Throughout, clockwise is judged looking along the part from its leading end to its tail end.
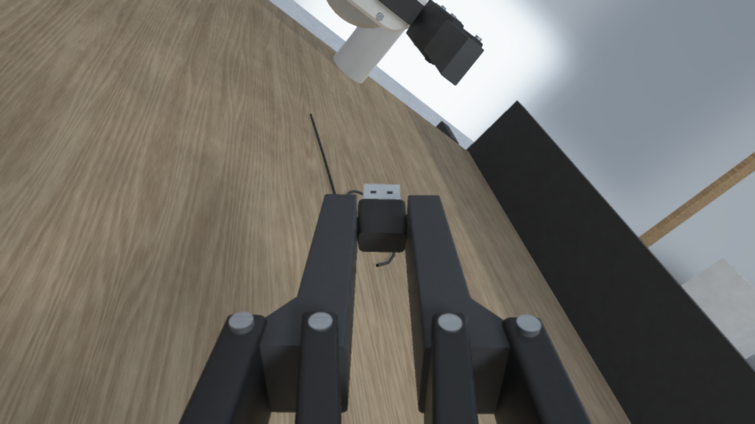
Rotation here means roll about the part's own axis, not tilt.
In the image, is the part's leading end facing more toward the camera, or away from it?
Away
